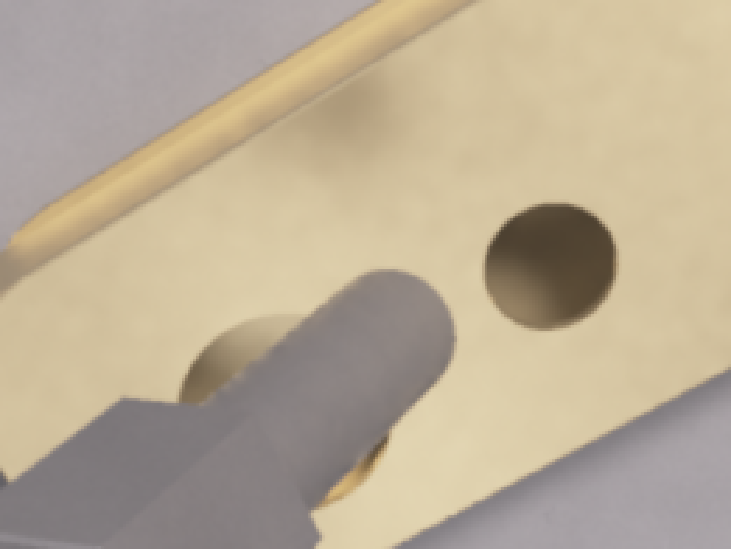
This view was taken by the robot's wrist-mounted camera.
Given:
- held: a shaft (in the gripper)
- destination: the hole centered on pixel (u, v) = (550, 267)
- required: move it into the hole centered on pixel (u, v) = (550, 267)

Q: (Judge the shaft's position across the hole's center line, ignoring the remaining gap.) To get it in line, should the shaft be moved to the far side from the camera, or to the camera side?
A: To the far side from the camera, 13.8 mm.
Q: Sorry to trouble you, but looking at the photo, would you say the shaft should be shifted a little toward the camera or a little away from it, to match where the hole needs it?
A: away
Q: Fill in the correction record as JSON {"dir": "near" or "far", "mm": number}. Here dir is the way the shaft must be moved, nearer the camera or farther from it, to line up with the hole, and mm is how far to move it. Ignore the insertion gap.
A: {"dir": "far", "mm": 13.8}
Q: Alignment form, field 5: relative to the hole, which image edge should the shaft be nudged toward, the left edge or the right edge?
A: Right edge
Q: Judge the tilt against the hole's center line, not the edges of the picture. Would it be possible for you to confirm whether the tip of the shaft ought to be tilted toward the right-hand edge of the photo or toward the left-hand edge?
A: It ought to be tilted toward the left-hand edge.
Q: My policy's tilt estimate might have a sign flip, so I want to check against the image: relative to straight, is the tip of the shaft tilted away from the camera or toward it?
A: The tip is tilted away from the camera.
